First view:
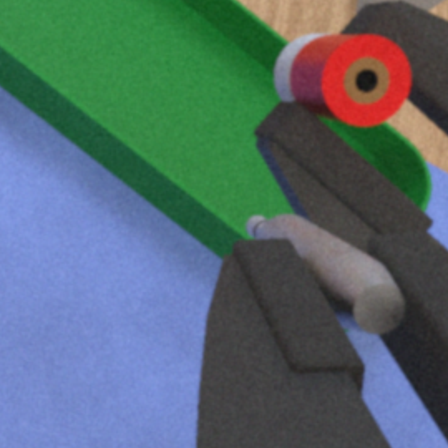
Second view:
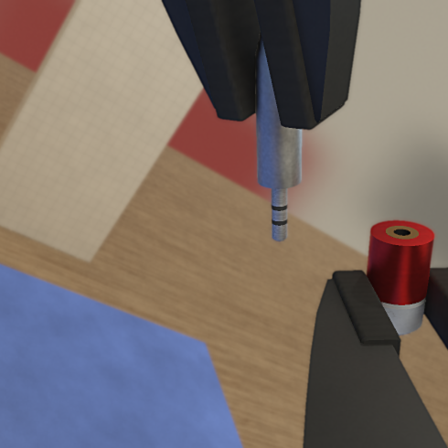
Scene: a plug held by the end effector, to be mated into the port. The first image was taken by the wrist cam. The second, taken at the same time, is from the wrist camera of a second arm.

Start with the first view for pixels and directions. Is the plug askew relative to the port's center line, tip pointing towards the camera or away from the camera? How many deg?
towards, 0.7 degrees

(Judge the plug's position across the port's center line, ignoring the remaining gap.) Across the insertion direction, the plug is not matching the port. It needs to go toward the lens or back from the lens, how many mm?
Back from the lens, 9.4 mm.

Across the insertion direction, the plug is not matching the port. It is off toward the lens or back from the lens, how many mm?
Toward the lens, 9.4 mm.

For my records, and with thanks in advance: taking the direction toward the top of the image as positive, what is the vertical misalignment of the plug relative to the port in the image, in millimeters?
-26.6 mm

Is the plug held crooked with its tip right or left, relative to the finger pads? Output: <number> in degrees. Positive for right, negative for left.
-4.5

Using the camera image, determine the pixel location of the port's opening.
(366, 80)

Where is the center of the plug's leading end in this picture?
(255, 225)

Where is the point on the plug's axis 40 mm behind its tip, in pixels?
(356, 293)

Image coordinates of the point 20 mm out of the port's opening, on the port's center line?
(425, 87)

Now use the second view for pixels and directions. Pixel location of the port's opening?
(402, 232)

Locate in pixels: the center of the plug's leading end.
(279, 239)

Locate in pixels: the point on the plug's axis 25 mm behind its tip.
(279, 130)

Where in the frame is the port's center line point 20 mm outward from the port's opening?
(412, 147)

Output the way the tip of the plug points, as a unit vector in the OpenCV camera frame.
[0.05, 0.88, 0.46]

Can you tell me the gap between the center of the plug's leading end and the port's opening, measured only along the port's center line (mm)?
0.2 mm

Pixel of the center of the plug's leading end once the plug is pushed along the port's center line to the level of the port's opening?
(279, 239)

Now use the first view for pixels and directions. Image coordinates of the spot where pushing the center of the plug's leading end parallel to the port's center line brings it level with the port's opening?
(255, 225)

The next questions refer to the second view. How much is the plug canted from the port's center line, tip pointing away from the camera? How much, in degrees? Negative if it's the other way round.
+1.7
